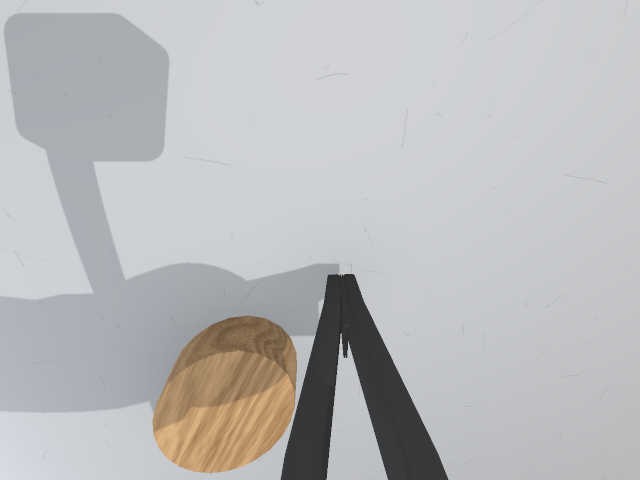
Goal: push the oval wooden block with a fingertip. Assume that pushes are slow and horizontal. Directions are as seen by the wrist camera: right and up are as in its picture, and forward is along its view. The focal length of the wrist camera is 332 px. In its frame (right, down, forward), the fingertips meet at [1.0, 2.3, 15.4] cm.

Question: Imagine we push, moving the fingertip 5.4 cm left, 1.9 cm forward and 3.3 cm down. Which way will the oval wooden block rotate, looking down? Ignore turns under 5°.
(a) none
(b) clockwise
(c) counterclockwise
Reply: c
